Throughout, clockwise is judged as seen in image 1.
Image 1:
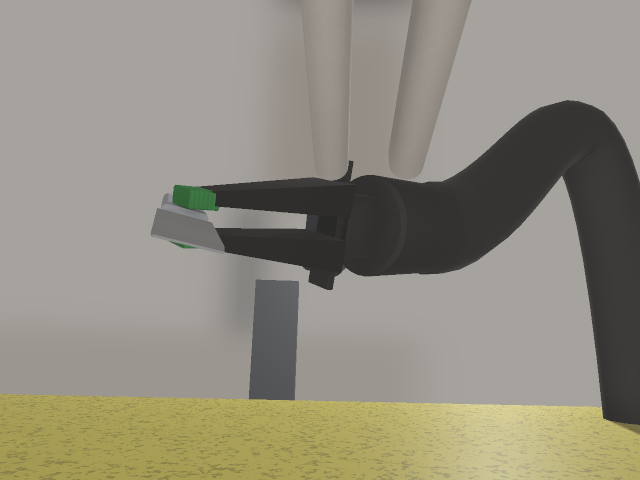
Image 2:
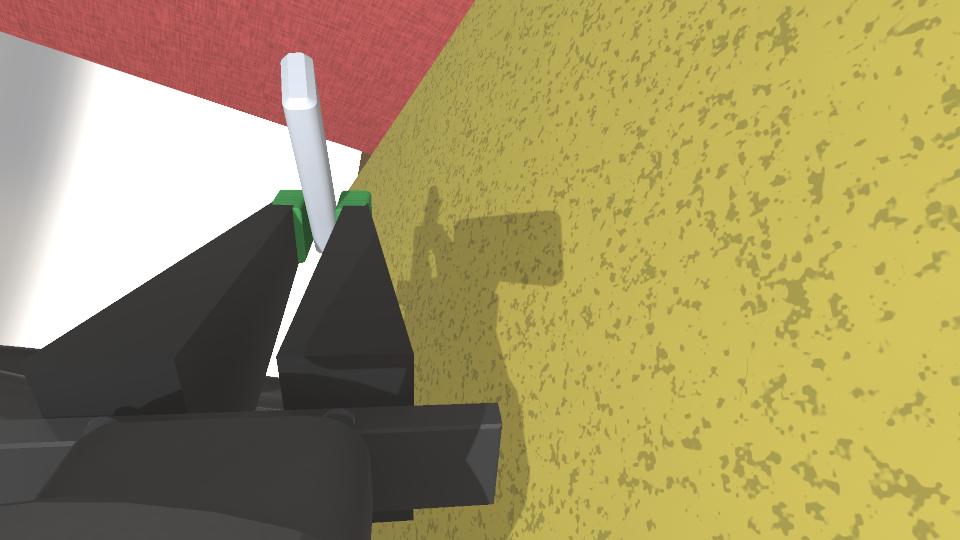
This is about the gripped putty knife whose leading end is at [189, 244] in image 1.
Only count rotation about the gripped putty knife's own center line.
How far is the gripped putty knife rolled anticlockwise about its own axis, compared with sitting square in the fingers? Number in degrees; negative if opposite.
-9
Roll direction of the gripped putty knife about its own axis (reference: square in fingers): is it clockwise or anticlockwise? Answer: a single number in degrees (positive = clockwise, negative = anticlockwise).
9
